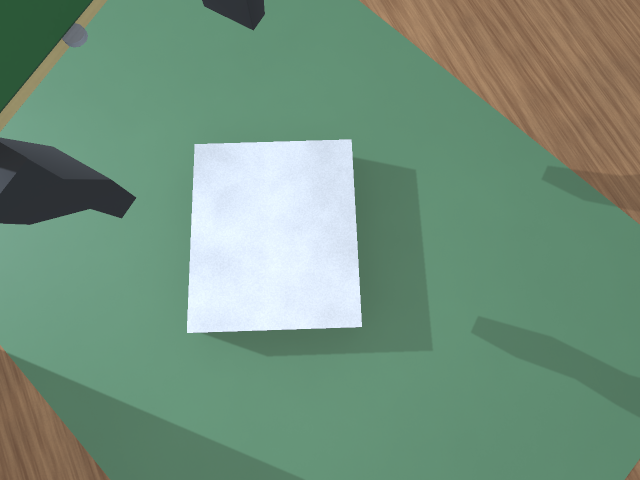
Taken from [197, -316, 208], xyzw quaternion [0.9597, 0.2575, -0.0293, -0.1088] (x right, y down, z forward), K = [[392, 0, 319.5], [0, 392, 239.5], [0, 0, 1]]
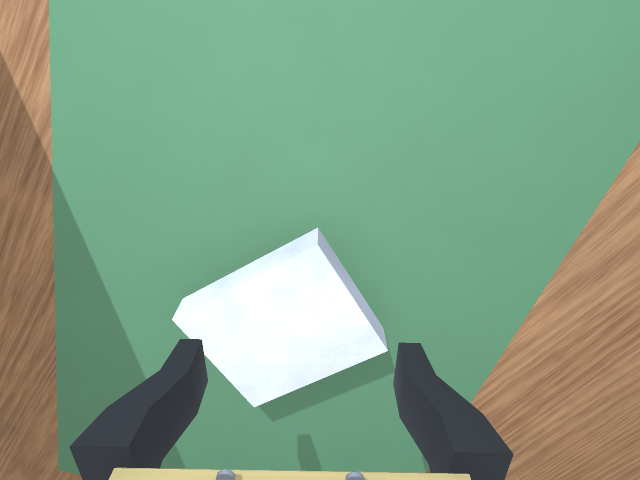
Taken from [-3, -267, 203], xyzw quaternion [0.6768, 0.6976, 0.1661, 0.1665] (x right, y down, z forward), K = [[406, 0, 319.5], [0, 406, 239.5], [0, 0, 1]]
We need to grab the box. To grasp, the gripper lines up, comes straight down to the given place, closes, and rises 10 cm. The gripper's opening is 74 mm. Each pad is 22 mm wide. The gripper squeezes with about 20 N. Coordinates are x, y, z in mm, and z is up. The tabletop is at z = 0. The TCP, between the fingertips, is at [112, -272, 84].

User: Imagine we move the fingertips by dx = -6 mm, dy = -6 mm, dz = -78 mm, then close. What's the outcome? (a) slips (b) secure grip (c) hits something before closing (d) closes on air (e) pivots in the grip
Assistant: a
